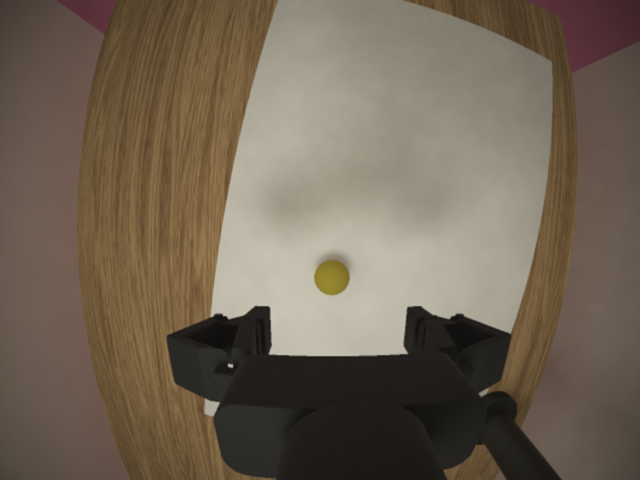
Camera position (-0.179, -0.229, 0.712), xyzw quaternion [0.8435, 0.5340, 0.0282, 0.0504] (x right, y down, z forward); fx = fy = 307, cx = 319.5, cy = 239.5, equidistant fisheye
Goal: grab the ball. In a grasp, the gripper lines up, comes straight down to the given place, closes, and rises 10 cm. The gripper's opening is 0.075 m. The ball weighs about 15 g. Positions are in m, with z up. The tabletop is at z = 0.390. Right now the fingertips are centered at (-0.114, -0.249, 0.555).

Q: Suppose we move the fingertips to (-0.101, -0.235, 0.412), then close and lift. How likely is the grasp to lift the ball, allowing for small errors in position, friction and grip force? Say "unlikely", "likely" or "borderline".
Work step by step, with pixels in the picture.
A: Open fingertips: (312, 277) and (385, 278)
Their height above the table: 0.022 m
Way in: clear.
The fingers overlap it by 0.015 m from their tips.
Width at the pads: 0.034 m
Once gripped, the pads press on it about 10° from head-on.
Weight: about 15 g
Center of mass: (331, 277), 0.000 m horizontally from the middle of where it's gripped
The pads can hold that.
Answer: likely

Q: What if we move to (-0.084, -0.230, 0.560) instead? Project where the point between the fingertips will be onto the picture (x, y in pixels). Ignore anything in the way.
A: (392, 361)

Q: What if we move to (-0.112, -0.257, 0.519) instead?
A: (327, 314)
